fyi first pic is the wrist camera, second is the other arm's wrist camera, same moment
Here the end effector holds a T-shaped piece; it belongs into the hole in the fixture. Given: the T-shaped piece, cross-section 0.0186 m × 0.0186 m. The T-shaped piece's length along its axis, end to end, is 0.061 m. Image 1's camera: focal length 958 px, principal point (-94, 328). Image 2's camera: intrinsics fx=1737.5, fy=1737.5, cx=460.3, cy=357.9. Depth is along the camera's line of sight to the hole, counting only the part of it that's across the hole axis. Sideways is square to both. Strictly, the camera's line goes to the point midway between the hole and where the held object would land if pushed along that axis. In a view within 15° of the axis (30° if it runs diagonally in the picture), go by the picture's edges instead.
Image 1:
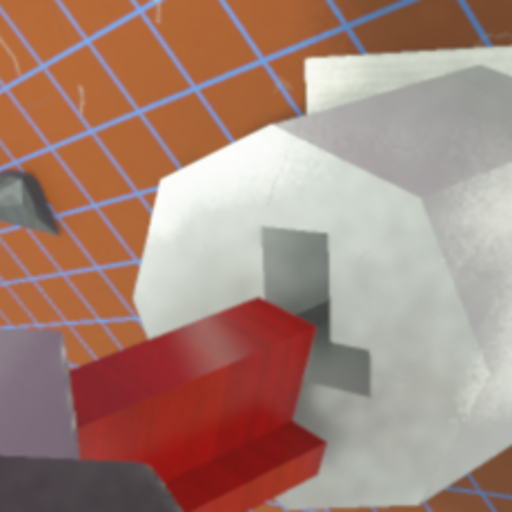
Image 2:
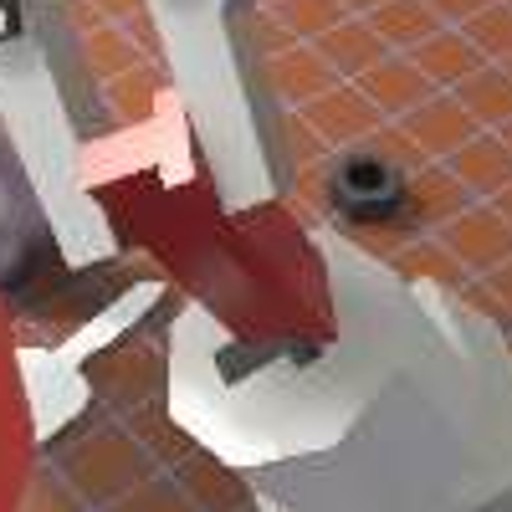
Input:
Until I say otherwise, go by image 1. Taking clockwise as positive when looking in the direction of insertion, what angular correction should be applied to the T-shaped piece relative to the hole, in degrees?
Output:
-16.1°
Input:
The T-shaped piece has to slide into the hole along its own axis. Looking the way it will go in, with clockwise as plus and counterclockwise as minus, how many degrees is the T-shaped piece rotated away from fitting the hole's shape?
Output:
+16.1°
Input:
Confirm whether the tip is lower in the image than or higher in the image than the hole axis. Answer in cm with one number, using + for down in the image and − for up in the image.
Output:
0.65
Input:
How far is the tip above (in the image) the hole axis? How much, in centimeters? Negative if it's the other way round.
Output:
-0.65
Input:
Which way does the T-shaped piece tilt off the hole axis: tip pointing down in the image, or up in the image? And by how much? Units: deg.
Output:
down, 1.1°
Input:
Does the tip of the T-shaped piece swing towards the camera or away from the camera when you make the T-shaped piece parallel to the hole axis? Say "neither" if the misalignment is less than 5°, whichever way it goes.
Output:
neither
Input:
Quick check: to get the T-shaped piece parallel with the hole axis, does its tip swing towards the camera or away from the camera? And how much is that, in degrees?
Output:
away, 1.5°
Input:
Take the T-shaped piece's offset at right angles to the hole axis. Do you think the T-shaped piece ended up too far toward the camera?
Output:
No
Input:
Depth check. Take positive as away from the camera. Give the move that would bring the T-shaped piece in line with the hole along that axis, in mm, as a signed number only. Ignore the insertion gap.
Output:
-4.4
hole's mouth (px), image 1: (296, 306)
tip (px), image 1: (272, 375)
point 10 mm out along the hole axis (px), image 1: (242, 329)
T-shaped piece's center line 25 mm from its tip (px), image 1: (121, 442)
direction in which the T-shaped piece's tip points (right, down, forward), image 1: [0.85, -0.28, 0.44]
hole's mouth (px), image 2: (261, 344)
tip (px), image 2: (287, 313)
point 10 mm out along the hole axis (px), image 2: (239, 320)
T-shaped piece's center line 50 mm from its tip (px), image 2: (166, 183)
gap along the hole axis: 0.46 cm
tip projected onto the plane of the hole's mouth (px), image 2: (296, 324)
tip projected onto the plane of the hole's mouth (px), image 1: (295, 364)
